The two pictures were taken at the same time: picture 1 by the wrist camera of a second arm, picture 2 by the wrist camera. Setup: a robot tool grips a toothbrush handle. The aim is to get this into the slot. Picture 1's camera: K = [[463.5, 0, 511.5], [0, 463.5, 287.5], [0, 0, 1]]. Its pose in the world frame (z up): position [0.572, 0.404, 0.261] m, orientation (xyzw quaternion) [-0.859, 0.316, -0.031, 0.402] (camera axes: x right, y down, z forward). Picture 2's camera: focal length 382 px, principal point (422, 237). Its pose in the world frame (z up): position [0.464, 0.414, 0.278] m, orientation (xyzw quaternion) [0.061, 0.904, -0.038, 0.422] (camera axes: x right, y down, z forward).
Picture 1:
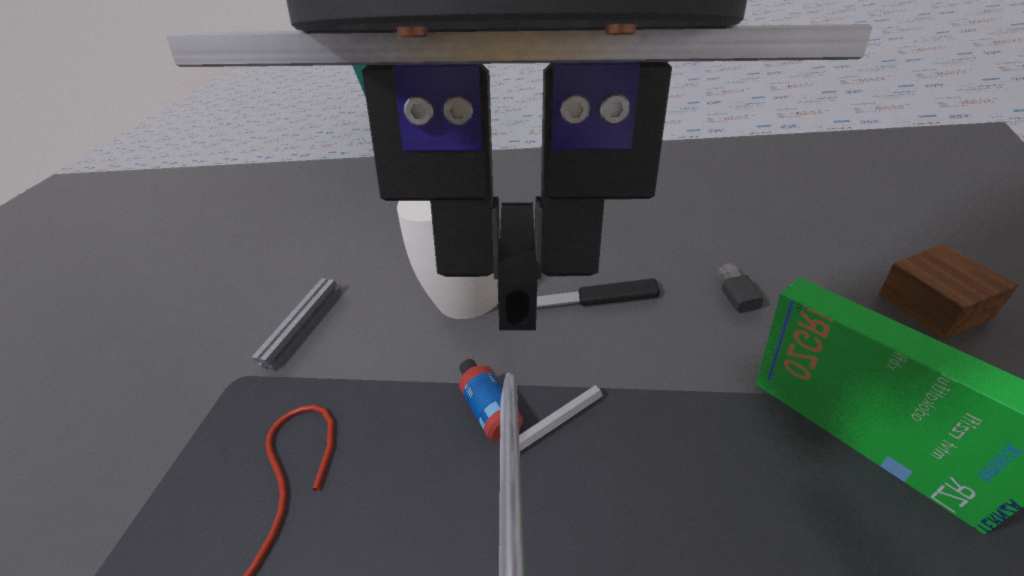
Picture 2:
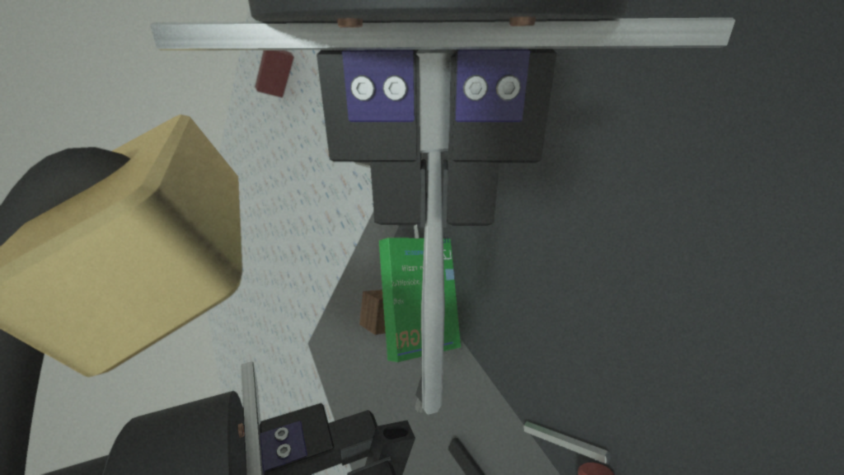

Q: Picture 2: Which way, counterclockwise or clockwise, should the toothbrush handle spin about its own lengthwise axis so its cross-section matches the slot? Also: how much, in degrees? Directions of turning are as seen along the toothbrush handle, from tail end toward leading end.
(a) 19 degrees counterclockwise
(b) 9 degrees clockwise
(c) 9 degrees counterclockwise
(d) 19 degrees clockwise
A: c

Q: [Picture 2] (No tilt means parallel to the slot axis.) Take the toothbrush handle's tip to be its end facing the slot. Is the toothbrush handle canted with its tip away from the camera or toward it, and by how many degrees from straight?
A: Tip away from the camera, 9°

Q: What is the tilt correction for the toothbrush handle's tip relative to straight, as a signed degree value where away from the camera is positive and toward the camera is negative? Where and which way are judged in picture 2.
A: -9°
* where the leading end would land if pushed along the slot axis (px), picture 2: (425, 430)

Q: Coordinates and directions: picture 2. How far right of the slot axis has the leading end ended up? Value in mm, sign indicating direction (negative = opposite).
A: +12

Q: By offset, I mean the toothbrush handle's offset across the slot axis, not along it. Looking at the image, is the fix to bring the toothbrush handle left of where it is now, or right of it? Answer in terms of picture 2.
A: The fix is to bring it left.
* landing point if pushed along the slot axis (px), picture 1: (508, 346)
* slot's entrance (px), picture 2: (395, 432)
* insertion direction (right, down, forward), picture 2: [-0.25, 0.89, 0.38]

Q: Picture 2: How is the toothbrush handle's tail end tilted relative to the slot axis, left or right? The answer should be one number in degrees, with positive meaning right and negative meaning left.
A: -13

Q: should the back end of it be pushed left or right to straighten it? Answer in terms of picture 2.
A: right
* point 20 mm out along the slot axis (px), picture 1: (517, 374)
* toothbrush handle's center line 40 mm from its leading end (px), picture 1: (510, 530)
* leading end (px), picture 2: (432, 411)
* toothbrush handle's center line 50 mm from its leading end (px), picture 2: (433, 318)

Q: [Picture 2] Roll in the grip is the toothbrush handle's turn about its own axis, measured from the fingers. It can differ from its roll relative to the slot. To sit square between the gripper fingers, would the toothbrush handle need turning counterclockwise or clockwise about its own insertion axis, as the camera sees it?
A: Clockwise
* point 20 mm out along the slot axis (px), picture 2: (407, 397)
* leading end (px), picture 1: (508, 381)
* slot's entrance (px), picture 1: (517, 308)

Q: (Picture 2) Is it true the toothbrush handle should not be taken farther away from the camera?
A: Yes

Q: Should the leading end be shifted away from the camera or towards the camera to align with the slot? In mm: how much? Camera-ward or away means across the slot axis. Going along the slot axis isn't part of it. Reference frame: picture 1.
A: towards, 13 mm

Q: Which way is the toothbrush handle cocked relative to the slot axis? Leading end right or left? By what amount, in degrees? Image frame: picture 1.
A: left, 1 degree
